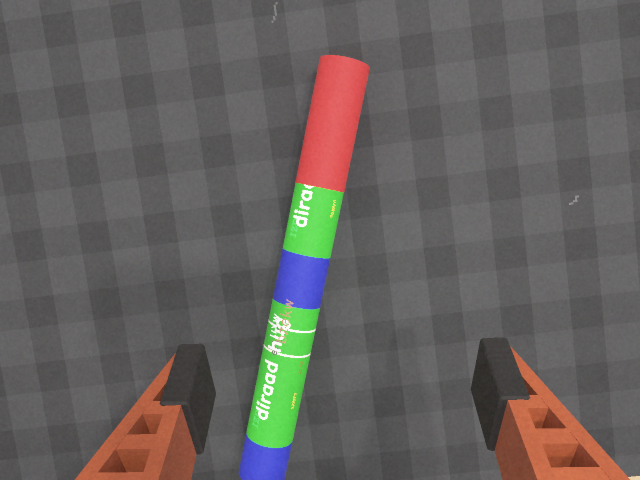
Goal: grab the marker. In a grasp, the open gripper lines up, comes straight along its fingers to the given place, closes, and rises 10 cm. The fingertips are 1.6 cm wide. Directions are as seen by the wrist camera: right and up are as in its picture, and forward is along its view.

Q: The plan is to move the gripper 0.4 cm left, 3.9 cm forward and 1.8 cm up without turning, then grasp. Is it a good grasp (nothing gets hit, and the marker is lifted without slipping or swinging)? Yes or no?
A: Yes

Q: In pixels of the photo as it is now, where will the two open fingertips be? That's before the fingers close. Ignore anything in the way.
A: (225, 283) and (426, 279)

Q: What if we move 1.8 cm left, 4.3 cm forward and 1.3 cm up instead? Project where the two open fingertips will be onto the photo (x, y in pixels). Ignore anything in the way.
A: (182, 296) and (379, 291)

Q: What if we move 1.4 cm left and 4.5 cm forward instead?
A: (196, 335) and (391, 331)

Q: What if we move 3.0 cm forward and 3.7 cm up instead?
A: (231, 223) and (444, 217)

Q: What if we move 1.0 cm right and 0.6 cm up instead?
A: (249, 347) and (514, 341)
